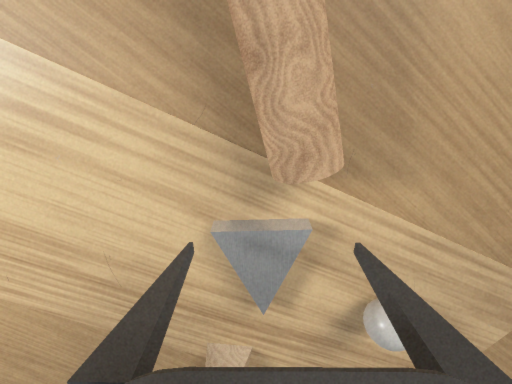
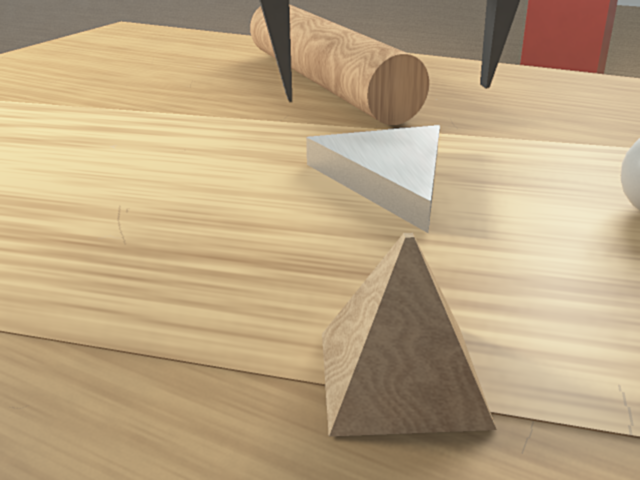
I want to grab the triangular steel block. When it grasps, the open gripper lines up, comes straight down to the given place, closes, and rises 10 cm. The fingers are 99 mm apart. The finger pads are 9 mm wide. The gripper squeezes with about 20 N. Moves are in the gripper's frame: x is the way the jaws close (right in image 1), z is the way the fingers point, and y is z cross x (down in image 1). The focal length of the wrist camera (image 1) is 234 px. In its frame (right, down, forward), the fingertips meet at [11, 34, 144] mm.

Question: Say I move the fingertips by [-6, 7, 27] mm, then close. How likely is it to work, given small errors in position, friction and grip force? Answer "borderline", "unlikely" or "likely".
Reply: borderline
